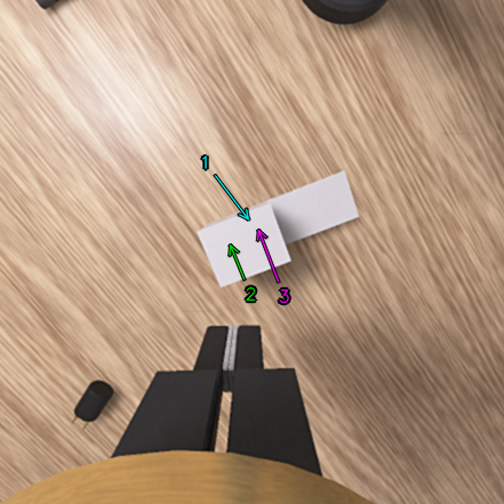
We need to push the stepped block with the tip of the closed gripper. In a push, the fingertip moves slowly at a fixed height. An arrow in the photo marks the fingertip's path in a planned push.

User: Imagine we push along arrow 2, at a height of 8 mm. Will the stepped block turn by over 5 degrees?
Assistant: Yes.
